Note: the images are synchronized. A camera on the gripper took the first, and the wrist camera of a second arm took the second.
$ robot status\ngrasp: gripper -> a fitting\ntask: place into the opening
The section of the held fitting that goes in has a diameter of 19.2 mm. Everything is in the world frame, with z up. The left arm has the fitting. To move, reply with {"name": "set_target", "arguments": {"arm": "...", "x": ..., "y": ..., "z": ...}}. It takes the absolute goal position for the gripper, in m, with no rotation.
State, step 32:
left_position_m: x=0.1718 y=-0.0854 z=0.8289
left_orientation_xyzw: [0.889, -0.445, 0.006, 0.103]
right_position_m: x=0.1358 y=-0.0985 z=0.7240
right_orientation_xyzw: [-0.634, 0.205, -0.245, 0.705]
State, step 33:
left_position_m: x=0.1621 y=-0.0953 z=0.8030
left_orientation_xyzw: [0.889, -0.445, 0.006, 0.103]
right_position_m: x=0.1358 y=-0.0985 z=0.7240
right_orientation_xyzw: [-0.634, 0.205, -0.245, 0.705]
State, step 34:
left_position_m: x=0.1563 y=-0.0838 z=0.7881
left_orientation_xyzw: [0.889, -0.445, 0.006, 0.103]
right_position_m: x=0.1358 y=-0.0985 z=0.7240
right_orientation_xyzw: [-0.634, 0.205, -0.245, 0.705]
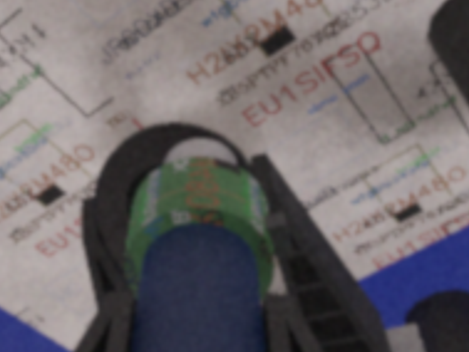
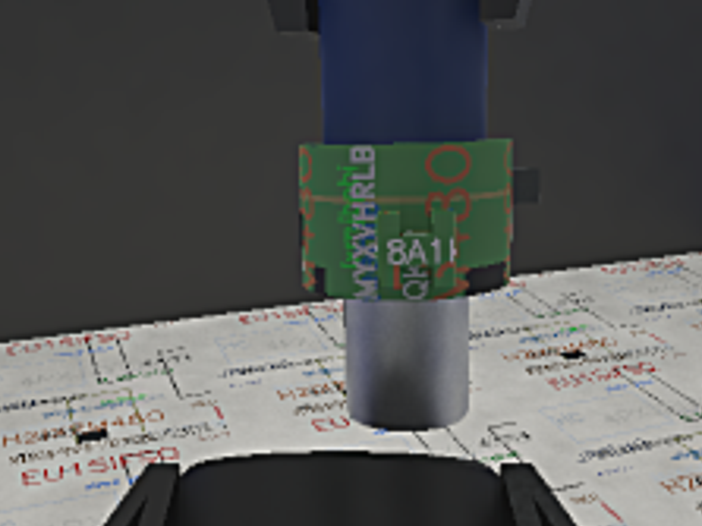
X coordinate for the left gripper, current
0.1563 m
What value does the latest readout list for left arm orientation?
[0.889, -0.445, 0.006, 0.103]
